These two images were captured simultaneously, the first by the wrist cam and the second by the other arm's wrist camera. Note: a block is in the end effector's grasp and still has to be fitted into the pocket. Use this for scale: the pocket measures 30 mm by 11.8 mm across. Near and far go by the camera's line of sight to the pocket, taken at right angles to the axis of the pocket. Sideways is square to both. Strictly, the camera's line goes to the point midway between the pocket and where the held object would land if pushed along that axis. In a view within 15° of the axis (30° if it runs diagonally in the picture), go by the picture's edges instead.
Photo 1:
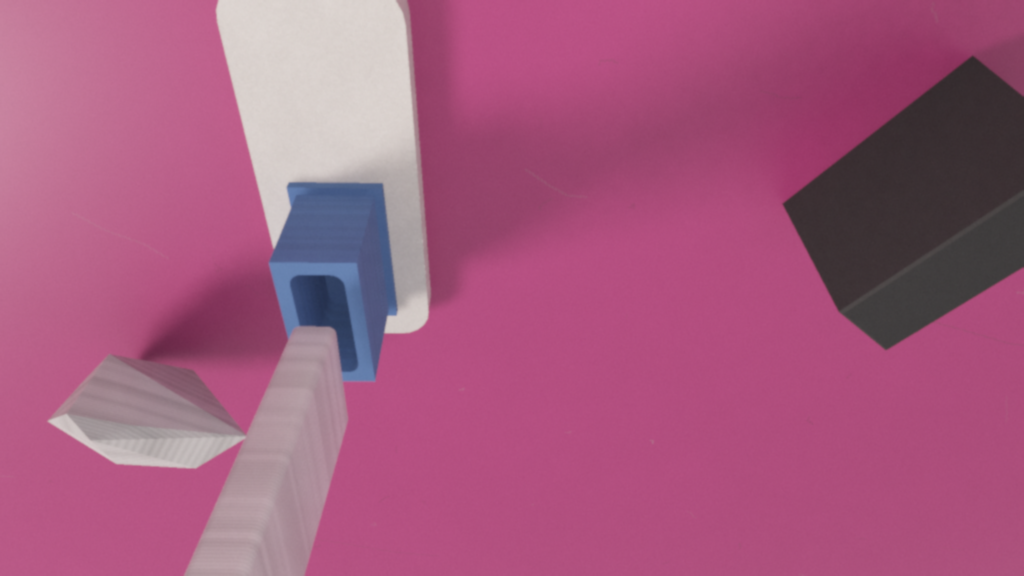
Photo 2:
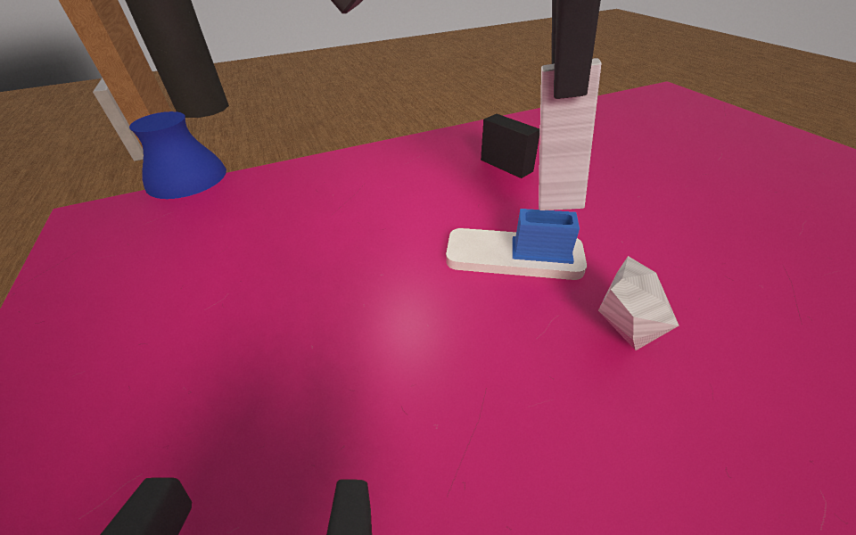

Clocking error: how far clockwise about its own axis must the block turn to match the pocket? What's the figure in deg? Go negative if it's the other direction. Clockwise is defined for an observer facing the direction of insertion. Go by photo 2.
0

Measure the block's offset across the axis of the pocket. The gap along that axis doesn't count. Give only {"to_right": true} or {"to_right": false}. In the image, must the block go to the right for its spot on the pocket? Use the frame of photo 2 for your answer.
{"to_right": false}

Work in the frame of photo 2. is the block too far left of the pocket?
no

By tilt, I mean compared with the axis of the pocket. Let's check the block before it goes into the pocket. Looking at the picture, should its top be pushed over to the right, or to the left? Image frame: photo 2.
Right
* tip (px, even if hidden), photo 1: [321, 376]
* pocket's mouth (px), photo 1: [325, 326]
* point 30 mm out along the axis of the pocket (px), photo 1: [295, 432]
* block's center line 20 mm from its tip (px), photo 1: [299, 440]
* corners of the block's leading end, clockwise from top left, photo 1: [294, 327], [333, 327], [346, 421], [311, 420]
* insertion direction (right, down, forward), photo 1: [0.00, -0.65, 0.76]
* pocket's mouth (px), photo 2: [548, 218]
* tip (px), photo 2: [560, 205]
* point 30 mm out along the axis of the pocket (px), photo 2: [558, 177]
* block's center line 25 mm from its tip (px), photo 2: [563, 170]
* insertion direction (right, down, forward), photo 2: [0.03, 0.73, 0.68]
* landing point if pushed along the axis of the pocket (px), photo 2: [557, 218]
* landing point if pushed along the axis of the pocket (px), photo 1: [330, 344]

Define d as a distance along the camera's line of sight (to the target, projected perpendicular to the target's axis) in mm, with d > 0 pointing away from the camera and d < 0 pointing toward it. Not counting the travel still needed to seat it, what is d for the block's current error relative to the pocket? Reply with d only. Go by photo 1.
5

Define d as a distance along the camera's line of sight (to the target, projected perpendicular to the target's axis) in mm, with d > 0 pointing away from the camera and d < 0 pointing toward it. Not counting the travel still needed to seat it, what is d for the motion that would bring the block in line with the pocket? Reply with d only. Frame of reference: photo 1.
-5

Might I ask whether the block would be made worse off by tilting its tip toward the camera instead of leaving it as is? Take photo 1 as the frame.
No

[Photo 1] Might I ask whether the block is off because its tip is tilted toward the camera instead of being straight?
No
